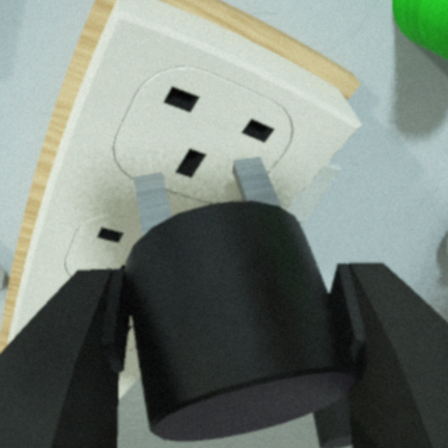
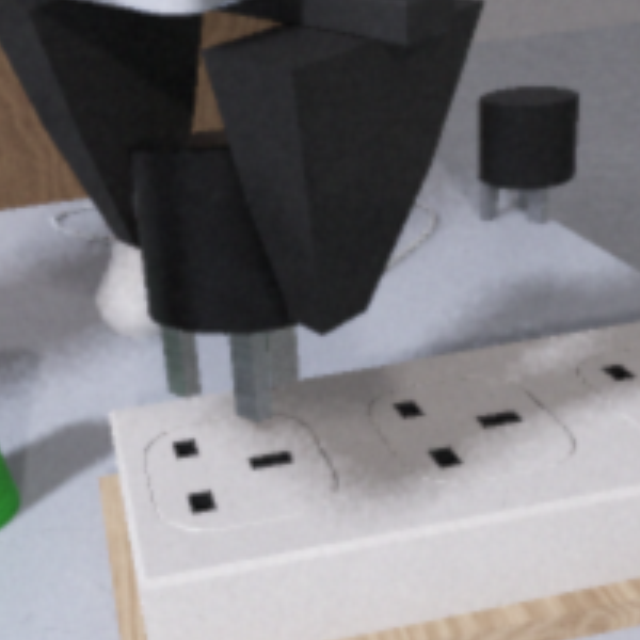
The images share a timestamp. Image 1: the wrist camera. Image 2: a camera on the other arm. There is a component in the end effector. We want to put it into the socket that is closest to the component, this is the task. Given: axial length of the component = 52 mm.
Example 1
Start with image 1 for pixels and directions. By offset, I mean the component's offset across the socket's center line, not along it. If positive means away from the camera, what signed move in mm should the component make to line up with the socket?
-4.1 mm

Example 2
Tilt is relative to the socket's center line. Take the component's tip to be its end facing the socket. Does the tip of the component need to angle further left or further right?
Further right

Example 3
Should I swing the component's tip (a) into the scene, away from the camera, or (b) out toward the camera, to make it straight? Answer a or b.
a

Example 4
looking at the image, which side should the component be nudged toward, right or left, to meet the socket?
right

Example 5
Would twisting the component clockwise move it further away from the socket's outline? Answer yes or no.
No
